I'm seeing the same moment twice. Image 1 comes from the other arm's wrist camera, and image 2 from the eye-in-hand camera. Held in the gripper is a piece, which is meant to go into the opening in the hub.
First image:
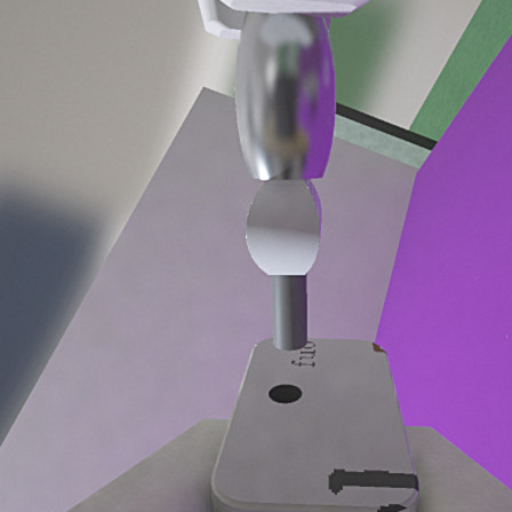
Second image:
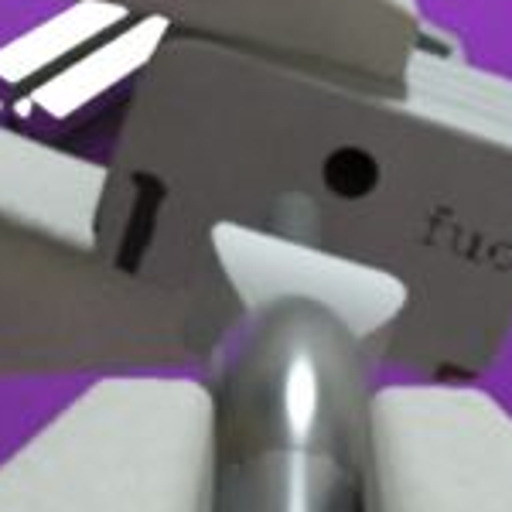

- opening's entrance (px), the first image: x=285, y=393
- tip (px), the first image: x=290, y=343
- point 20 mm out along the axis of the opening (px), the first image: x=286, y=236
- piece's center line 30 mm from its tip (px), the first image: x=285, y=46
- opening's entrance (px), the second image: x=350, y=172
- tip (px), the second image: x=292, y=216
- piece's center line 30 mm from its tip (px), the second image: x=288, y=484
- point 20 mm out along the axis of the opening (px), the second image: x=340, y=304
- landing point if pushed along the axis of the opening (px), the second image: x=301, y=166
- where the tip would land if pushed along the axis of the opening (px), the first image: x=289, y=411
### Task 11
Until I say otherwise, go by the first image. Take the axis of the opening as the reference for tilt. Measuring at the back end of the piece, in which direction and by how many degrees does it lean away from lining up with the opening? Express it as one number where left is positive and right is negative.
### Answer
+1.6°
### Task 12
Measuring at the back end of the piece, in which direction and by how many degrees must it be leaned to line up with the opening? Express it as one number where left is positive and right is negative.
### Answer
-1.6°
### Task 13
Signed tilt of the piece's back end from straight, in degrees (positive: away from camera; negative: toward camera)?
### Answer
+3.4°
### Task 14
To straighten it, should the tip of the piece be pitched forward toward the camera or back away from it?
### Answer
The tip should be pitched back away from the camera.
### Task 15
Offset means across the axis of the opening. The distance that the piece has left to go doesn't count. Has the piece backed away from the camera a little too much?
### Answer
No
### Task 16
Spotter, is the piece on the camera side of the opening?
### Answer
Yes
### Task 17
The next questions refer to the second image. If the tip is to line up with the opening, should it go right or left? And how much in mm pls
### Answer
right, 3.6 mm
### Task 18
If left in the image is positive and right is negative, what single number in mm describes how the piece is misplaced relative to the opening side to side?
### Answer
+3.6 mm
